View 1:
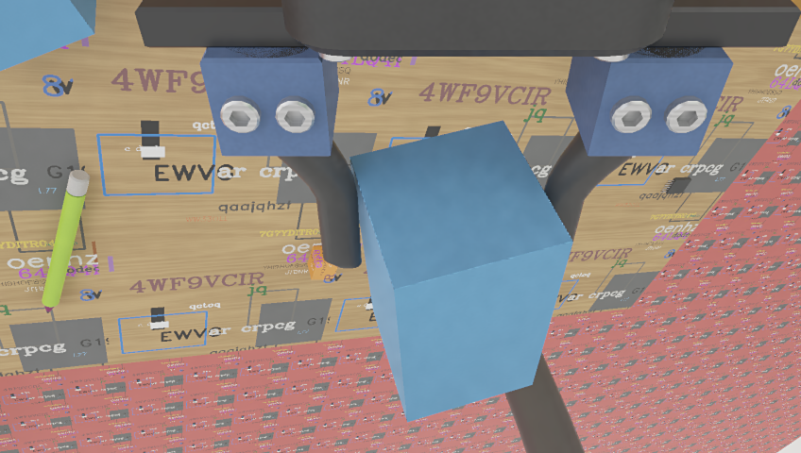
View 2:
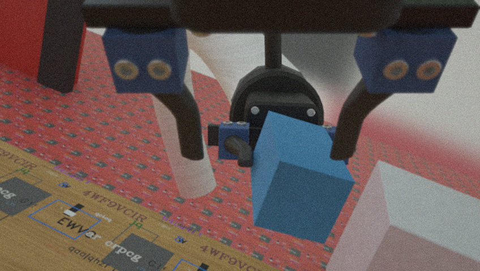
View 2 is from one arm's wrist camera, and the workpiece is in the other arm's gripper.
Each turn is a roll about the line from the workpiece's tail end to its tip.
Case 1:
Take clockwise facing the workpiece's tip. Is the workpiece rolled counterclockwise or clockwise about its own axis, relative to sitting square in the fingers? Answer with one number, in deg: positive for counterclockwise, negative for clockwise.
-16

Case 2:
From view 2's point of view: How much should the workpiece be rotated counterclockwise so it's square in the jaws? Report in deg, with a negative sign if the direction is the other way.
+16

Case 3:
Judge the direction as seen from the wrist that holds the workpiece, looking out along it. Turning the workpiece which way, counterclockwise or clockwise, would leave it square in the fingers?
clockwise

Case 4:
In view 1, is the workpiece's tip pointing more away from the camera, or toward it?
away

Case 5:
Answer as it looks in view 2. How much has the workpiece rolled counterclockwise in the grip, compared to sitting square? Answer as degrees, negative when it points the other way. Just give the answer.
-16
